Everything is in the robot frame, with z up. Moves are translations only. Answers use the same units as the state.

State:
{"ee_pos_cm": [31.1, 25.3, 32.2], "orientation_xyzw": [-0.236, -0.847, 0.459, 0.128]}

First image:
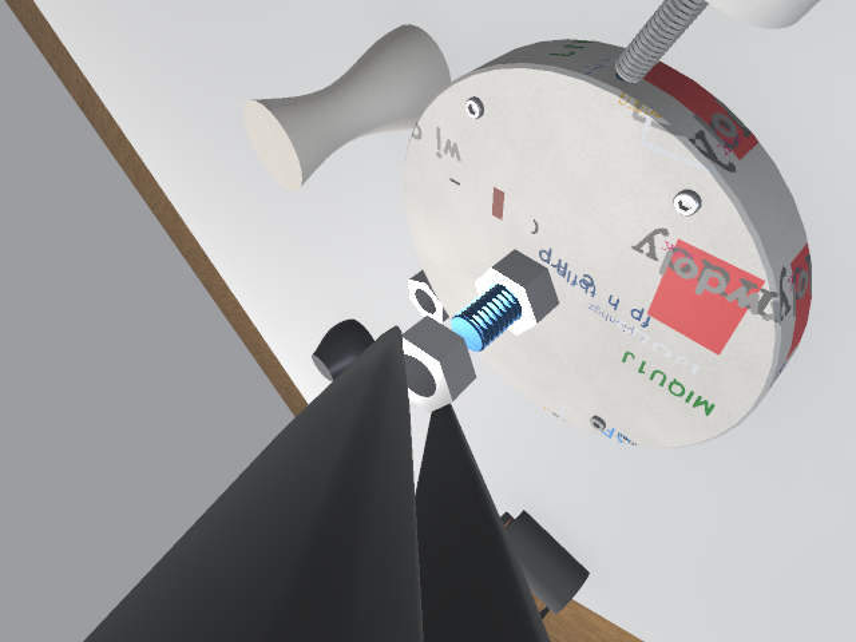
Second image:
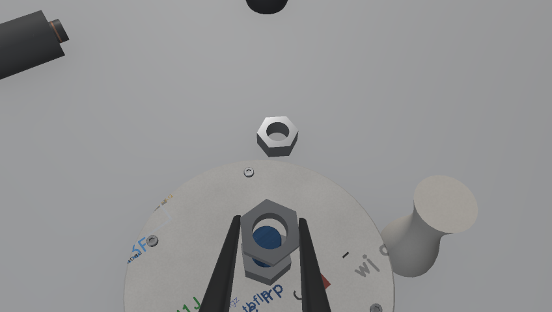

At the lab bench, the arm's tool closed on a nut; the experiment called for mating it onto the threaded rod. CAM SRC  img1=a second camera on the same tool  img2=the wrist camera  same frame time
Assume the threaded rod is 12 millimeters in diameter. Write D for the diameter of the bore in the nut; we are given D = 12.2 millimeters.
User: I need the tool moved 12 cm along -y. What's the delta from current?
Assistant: [0.0, -12.0, 0.0]
